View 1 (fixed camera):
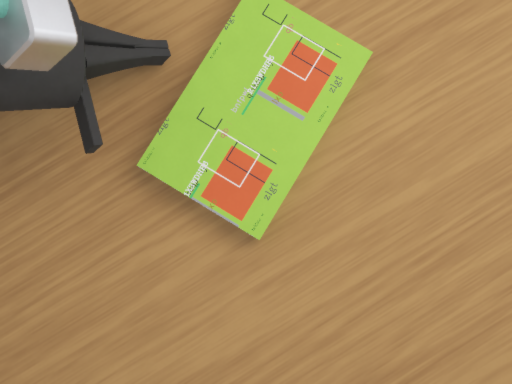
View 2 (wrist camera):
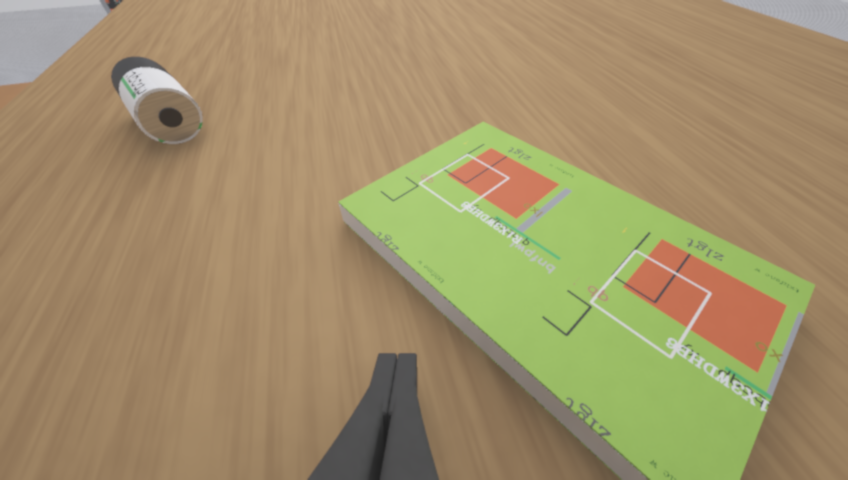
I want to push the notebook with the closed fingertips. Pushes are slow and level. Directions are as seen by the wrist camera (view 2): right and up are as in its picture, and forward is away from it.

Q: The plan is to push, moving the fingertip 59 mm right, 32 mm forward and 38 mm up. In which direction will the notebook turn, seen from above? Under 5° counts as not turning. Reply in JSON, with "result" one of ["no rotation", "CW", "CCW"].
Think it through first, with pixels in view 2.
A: The push goes from (398, 375) to (546, 252).
In view 2, it goes mostly right.
The center of mass is at (544, 248).
The push's line passes through the center of mass.
Pushing right, through the center of mass, slides it with almost no turn.
Answer: {"result": "no rotation"}

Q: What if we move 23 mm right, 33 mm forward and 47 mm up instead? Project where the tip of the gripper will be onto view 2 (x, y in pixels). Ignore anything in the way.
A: (459, 230)
